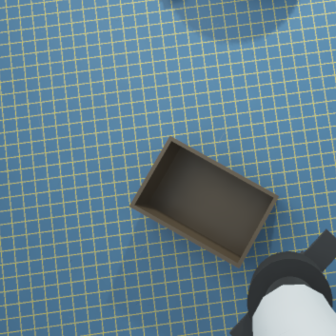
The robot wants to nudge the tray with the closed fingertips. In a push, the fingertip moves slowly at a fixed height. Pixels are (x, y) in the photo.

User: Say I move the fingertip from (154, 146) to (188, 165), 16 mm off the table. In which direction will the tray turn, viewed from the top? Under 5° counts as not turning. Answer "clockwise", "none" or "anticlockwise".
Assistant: clockwise
